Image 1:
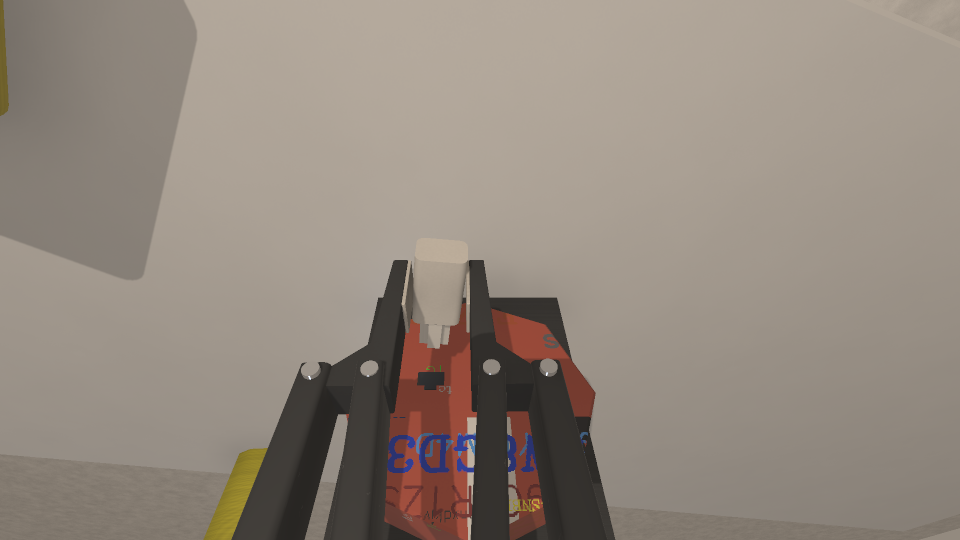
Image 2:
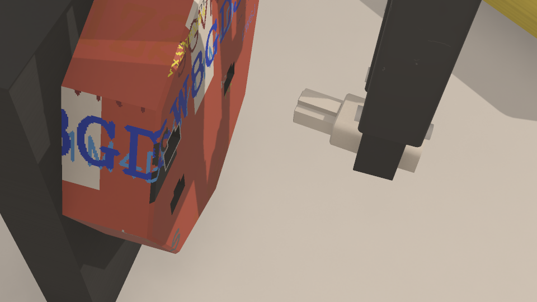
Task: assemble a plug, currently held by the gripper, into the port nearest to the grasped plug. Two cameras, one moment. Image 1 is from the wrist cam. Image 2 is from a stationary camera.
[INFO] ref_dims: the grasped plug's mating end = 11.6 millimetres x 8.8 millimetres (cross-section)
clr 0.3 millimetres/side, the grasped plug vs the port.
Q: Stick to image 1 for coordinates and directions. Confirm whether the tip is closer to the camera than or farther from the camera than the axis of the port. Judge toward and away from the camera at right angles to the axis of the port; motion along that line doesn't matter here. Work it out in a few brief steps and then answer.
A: Image 1: tip at [433, 337], port at [431, 378]
Image 2: tip at [299, 104], port at [229, 78]
Let g be the gap along the axis, d the offset away from image 1's camera, and s the offset to the right in image 1
s ≈ 2.8 mm
In image 1 it looks 16.1 mm out along the axis: 0.55 g + 0.84 d - 0.01 s = 16.1
In image 2 it looks 26.7 mm out along the axis: 0.98 g + 0.18 d - 0.12 s = 26.7
Solving: g = 27.4 mm, d = 1.3 mm
Answer: Farther

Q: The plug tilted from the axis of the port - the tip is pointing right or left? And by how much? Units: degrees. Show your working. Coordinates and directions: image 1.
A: Tip at [433, 337]
30 mm back along its center line: [438, 285]
If it were straight, that would be at [429, 285]
The difference has a component of 8.8 px right
At about 2.78 px/mm, that's 8.8 / 2.78 = 3.2 mm
Its tail end leans asin(3.2 / 30) = 6° that way, so its tip points left
Answer: 6° left

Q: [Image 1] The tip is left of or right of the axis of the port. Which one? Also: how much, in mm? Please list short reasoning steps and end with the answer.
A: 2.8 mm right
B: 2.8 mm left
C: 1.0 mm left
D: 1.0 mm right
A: Tip at [433, 337], port at [431, 378]
Gap along the axis ≈ 27.4 mm
Pushed straight in, it lands at [436, 375]
Its miss has a component of 6.2 px right
Scale that way ≈ 2.21 px/mm
Offset = 6.2 / 2.21 = 2.8 mm
Answer: A

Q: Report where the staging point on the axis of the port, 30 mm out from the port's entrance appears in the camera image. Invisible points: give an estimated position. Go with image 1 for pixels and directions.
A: [426, 336]

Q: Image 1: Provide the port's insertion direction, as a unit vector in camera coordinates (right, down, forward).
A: [-0.02, 0.74, 0.67]

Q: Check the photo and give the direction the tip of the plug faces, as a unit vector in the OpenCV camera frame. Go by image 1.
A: [-0.13, 0.74, 0.66]

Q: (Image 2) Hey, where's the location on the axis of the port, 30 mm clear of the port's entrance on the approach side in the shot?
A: [308, 98]

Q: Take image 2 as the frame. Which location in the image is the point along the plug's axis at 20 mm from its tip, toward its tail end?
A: [351, 122]

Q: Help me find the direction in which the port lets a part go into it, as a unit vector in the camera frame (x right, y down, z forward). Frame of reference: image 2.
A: [-0.96, -0.25, 0.12]

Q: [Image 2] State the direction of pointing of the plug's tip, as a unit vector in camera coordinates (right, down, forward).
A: [-0.93, -0.33, 0.18]

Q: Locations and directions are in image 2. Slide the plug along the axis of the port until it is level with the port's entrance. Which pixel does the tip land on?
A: [227, 86]
